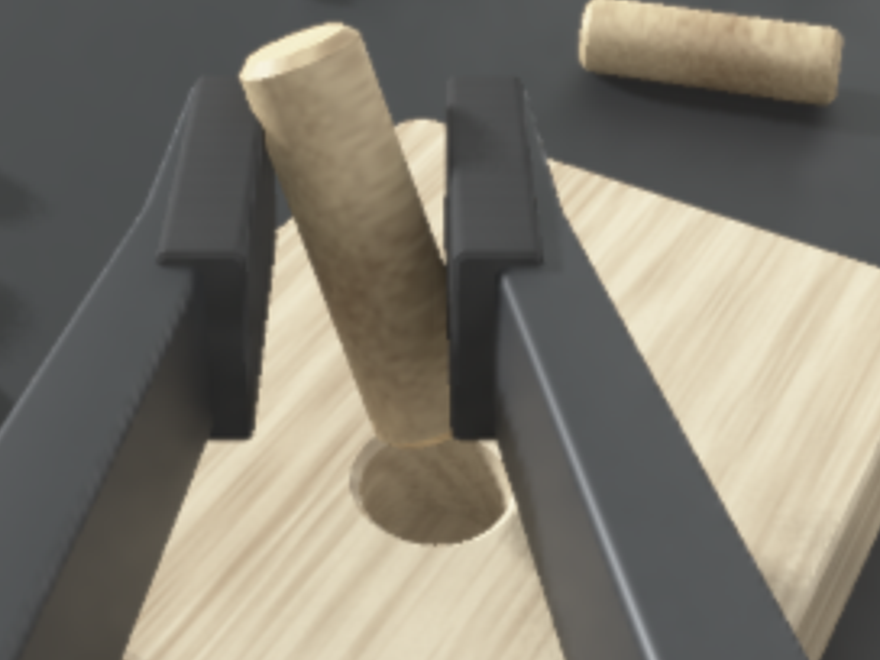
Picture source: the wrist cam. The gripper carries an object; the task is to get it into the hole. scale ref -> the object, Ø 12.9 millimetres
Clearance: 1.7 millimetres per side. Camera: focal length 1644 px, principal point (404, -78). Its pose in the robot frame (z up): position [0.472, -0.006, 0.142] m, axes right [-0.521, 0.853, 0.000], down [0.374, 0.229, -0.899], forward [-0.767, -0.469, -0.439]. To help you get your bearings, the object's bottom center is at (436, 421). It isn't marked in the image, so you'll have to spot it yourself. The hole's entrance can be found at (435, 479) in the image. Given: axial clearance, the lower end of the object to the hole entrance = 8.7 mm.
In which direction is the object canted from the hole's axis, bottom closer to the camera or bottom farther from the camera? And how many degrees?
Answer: 18° closer
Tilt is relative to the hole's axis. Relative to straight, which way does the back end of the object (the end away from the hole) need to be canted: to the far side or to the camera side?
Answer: Camera side
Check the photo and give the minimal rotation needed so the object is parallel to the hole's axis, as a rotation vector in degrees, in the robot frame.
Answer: [-26, 5, 0]
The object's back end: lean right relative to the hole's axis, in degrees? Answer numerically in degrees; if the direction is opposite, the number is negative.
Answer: -20
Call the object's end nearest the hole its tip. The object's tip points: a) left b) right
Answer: b
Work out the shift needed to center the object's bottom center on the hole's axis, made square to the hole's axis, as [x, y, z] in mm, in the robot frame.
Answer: [-0.6, -0.4, 0.0]
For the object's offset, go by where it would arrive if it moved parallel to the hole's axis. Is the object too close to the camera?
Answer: Yes.
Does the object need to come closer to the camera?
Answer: No.
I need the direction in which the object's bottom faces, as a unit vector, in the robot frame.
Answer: [0.08, 0.44, -0.89]
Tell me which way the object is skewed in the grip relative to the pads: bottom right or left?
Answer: Right
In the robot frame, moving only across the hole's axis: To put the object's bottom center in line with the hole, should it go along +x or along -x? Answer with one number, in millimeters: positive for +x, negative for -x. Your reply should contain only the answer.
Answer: -0.6
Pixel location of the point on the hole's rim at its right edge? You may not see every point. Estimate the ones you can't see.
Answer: (511, 480)
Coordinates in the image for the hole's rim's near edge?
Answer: (434, 538)
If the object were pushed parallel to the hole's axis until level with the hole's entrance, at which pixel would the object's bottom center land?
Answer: (435, 484)
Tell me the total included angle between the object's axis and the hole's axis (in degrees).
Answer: 27
